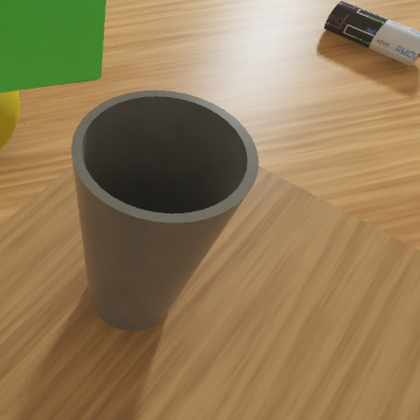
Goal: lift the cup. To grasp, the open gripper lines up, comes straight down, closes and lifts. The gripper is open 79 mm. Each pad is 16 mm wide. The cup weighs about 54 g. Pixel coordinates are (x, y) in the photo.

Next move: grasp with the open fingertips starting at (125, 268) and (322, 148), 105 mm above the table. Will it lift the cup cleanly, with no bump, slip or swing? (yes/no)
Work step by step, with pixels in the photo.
Way in: clear.
Between the pads: nothing. They close 3 mm short of it.
Answer: no
